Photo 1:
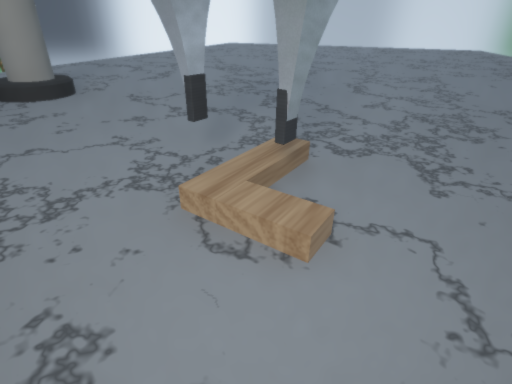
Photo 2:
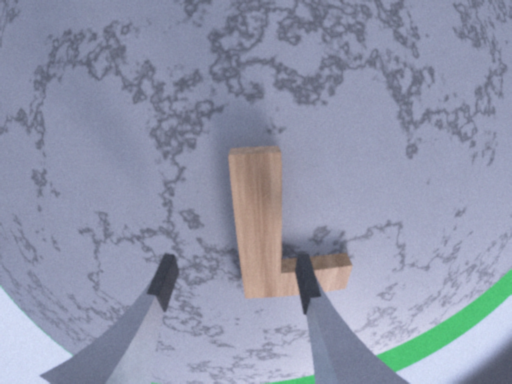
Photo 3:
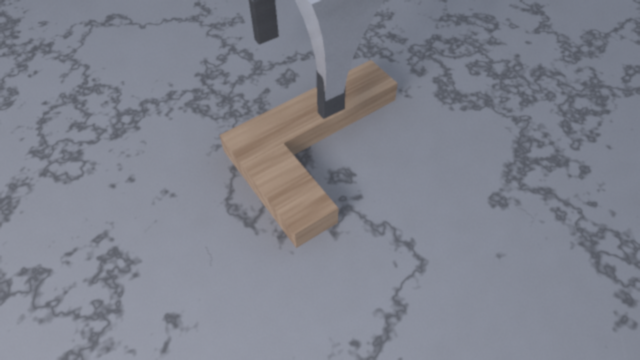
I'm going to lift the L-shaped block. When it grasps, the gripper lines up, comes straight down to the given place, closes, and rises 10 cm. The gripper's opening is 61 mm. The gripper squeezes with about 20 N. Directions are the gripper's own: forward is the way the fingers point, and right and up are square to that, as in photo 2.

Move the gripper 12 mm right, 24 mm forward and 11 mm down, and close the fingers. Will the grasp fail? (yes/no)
no

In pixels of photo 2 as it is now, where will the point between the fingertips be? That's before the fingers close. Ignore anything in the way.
(258, 250)

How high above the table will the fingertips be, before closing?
6 mm
